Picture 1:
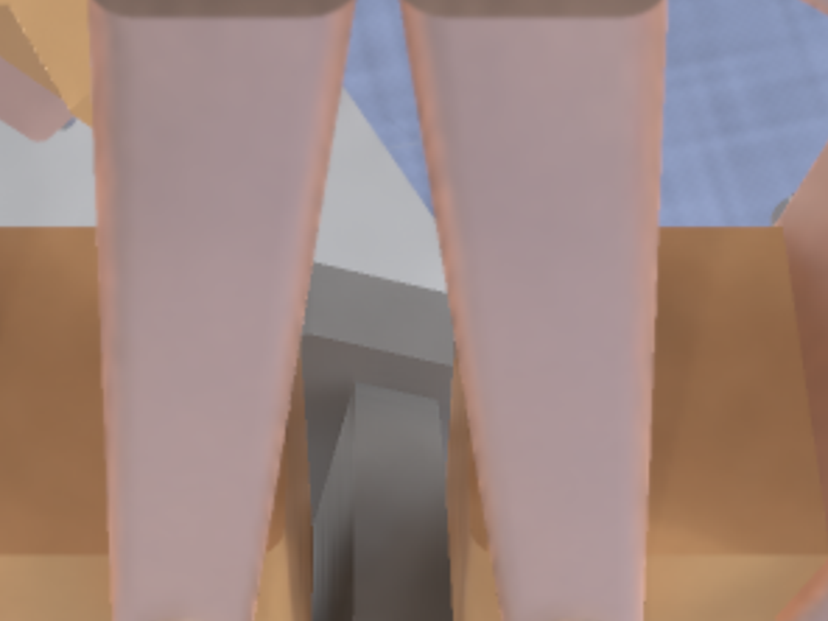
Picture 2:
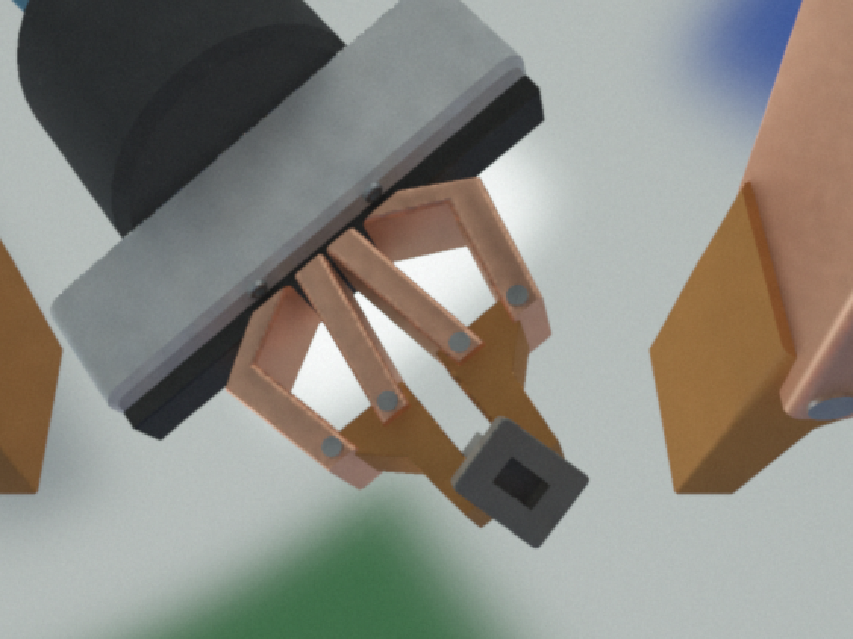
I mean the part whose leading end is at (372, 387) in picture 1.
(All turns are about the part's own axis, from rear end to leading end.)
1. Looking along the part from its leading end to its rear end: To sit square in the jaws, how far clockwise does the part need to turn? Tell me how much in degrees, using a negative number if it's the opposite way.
14.6
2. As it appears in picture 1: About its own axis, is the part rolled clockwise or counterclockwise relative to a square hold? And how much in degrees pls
14.6° clockwise
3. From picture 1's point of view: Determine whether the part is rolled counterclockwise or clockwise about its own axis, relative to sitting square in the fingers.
clockwise
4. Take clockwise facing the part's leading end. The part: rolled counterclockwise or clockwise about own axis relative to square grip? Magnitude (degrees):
14.6° counterclockwise
